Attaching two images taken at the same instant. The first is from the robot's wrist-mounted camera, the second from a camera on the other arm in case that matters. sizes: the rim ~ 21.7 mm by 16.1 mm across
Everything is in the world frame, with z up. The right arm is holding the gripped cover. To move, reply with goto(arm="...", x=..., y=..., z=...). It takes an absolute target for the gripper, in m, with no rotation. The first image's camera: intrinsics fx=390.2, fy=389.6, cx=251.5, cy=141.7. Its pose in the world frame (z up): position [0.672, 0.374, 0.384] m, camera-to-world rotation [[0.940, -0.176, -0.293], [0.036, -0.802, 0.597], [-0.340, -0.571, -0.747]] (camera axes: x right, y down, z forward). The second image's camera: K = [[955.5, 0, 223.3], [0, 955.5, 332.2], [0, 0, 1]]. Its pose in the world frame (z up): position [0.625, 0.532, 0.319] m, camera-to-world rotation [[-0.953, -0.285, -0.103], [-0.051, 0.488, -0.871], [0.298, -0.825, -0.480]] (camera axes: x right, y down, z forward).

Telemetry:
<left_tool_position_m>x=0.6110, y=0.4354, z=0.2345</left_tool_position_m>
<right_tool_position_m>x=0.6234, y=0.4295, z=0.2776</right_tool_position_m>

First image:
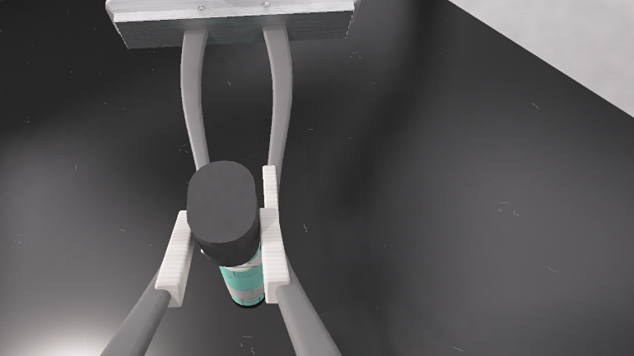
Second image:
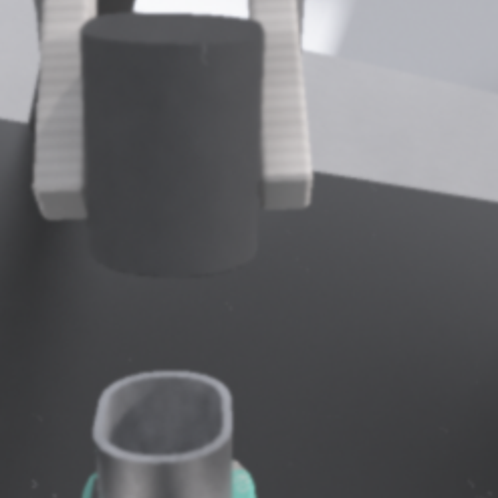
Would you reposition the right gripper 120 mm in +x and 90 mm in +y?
goto(arm="right", x=0.7434, y=0.5195, z=0.2776)
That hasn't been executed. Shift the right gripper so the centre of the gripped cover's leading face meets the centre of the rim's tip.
goto(arm="right", x=0.6185, y=0.4390, z=0.2597)
